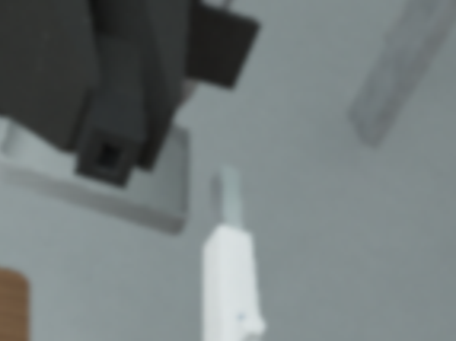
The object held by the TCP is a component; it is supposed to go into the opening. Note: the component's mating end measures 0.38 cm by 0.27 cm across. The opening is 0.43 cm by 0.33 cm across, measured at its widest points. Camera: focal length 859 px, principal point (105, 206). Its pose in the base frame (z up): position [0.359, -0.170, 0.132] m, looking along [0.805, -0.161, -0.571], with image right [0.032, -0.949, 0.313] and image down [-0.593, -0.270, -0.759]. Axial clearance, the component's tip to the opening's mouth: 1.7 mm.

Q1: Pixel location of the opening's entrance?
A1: (109, 158)

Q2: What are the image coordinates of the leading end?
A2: (224, 174)

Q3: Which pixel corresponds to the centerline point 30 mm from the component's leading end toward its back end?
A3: (231, 336)

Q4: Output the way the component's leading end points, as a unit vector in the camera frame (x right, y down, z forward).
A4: [0.06, -0.71, 0.70]

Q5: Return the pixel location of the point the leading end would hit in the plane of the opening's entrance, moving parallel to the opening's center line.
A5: (222, 168)

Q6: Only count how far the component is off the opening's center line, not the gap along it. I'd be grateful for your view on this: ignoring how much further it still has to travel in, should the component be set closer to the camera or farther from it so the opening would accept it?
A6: closer

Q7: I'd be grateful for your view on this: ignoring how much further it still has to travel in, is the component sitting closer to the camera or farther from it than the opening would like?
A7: farther

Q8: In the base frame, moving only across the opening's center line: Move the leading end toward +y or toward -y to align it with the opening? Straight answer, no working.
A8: +y

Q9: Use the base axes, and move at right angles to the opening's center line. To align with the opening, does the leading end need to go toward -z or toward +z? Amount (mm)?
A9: -z, 3.9 mm

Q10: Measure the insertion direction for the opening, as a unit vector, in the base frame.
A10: [1.00, 0.00, -0.07]

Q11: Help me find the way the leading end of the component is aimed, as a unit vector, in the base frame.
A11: [0.99, 0.02, 0.16]

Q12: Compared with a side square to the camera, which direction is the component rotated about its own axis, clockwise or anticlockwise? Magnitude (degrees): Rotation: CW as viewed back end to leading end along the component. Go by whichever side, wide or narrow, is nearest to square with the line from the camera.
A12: Unclear from this view: probably between 46° clockwise and 12° clockwise. I'd look again from closer, or from another side.

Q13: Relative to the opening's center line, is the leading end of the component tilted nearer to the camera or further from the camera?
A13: Nearer

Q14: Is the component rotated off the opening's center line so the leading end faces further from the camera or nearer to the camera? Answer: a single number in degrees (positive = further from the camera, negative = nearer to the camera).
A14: -13

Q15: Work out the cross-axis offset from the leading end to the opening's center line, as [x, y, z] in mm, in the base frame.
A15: [-0.3, 17.1, -3.9]

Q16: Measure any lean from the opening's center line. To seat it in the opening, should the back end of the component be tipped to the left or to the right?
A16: right

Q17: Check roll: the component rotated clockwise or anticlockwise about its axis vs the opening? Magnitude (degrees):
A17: Unclear from this view: probably between 16° clockwise and 18° anticlockwise. A closer look or another angle would help.
